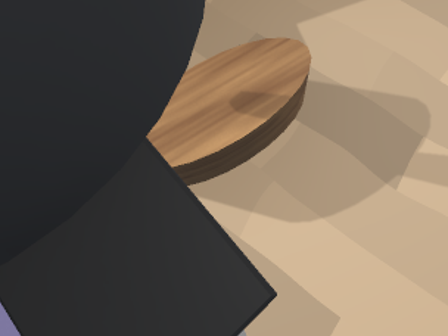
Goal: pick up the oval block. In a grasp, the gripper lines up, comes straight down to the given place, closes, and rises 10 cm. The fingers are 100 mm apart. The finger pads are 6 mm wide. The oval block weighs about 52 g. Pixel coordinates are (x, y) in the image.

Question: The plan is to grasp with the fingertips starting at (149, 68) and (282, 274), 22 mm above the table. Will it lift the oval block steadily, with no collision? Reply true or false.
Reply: true
